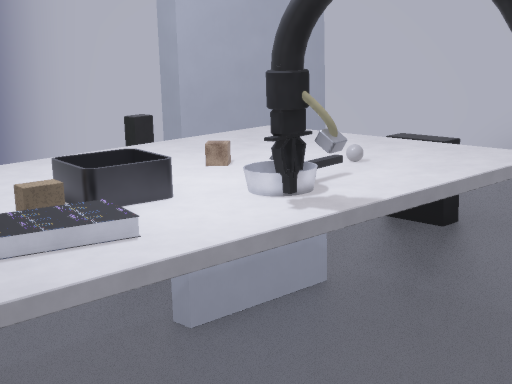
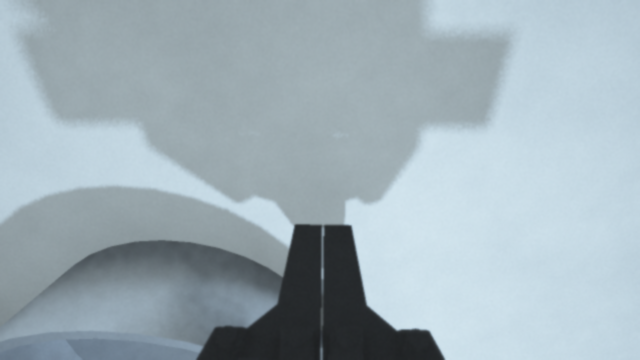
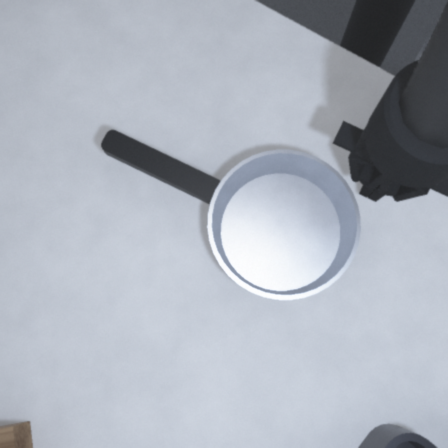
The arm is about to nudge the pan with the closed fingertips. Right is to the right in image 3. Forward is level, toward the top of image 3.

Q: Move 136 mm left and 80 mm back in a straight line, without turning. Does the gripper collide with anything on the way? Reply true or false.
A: true
